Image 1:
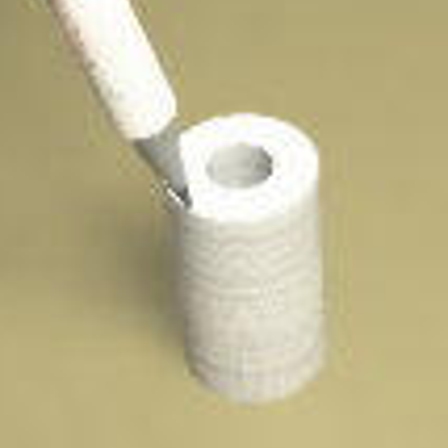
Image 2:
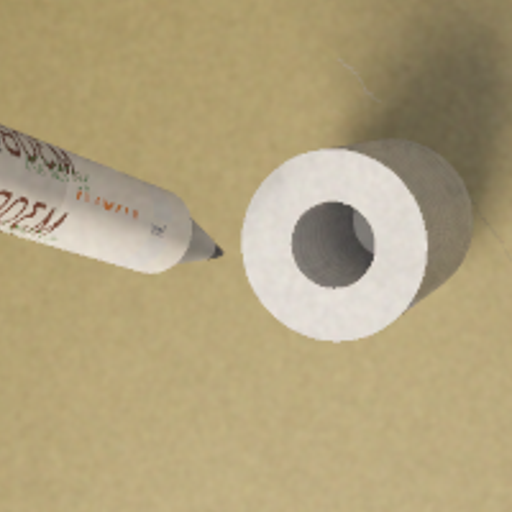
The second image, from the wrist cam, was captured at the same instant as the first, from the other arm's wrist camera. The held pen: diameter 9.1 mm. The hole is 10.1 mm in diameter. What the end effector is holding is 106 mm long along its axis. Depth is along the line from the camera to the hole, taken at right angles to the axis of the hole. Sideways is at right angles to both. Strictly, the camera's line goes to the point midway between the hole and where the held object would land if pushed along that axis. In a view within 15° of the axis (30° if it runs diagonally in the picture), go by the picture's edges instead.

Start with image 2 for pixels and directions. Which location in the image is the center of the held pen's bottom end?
(220, 253)
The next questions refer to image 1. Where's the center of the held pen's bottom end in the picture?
(189, 206)
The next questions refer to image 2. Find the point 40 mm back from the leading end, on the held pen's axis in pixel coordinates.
(46, 194)
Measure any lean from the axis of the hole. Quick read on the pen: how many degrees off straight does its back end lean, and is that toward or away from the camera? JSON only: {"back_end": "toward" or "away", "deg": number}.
{"back_end": "away", "deg": 3}
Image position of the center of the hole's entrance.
(333, 244)
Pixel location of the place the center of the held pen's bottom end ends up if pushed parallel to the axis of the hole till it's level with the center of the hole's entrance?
(227, 250)
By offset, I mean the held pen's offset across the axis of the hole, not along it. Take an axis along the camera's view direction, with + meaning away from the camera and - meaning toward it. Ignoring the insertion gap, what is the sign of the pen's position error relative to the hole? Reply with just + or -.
+
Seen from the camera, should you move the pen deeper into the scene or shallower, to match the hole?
Shallower
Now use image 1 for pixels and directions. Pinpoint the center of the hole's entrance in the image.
(239, 166)
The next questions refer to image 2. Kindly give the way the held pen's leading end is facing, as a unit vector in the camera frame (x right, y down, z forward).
[0.40, 0.30, 0.87]
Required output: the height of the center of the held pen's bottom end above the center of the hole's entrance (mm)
3.0 mm
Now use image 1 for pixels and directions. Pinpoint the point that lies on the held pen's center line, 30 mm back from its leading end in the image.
(107, 41)
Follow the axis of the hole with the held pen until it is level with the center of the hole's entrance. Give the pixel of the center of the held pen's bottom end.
(191, 222)
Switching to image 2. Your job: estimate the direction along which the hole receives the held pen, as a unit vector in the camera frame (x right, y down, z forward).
[0.27, 0.08, 0.96]
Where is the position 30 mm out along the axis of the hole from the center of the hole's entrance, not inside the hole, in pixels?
(266, 273)
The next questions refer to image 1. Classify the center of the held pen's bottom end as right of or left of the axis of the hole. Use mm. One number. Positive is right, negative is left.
-7.5
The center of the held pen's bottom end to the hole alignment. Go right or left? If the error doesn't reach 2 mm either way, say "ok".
Right
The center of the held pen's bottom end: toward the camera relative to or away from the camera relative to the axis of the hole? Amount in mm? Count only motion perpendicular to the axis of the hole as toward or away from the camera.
Toward, 10.5 mm
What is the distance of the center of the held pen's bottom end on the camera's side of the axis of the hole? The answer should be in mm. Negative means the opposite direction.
+10.5
